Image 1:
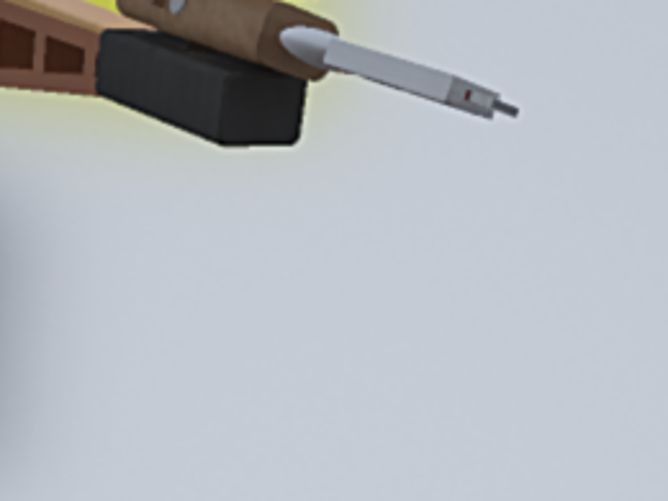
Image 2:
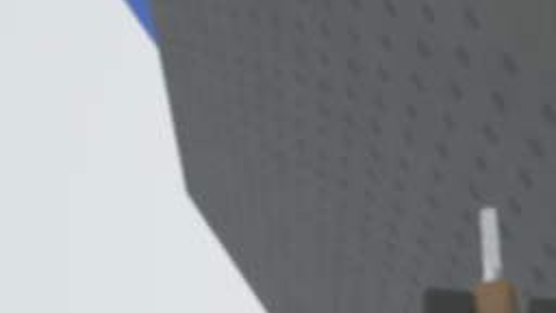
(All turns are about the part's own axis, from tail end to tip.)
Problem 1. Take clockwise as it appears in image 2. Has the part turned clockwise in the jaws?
No
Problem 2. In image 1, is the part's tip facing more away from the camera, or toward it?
Toward
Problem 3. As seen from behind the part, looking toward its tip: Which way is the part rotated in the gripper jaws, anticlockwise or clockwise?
Anticlockwise
